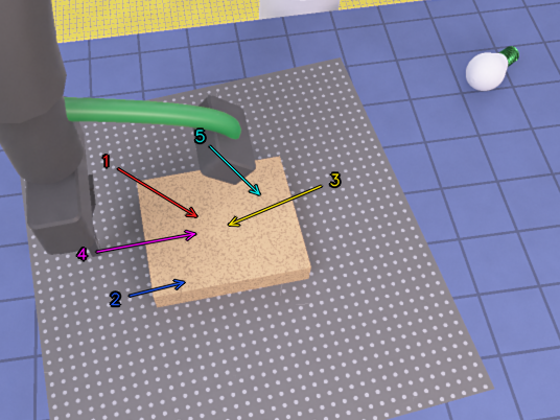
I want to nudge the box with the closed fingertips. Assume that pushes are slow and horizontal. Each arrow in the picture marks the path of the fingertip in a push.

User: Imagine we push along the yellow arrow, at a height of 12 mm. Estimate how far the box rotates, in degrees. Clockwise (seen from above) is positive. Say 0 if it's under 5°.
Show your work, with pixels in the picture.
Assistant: The push goes from (321, 186) to (229, 224).
In the picture, it goes mostly left.
The center of mass is at (220, 229).
The push's line passes through the center of mass.
Pushing left, through the center of mass, slides it with almost no turn.
Answer: 0
